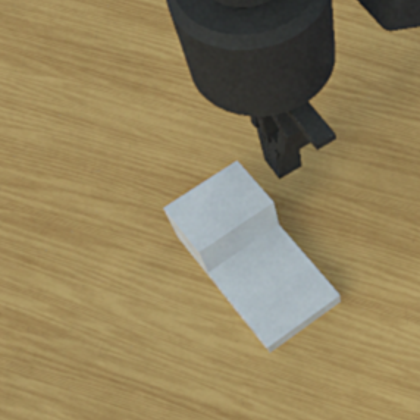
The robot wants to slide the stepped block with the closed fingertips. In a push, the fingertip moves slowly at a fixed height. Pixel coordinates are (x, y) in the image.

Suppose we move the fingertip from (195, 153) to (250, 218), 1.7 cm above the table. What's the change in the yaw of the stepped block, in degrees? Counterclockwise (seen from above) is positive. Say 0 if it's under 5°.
-14
